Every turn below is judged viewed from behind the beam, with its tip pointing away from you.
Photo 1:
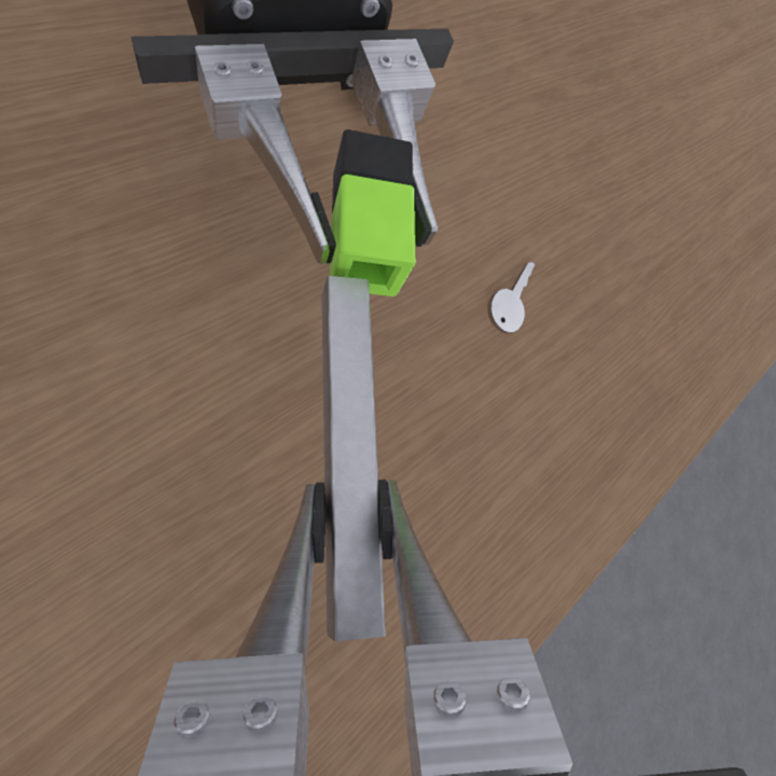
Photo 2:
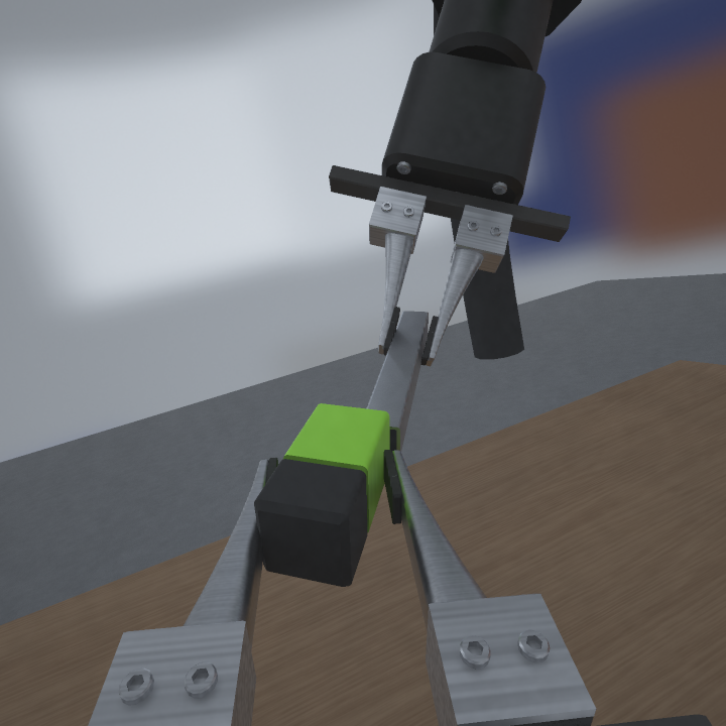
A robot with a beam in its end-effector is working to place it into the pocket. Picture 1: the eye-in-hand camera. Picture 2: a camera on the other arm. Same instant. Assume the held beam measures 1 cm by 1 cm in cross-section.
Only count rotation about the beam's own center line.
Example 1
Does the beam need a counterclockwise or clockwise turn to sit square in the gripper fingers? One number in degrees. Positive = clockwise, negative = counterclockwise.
-12
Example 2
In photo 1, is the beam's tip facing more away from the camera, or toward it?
away
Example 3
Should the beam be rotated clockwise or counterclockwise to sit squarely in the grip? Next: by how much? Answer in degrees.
counterclockwise, 12°
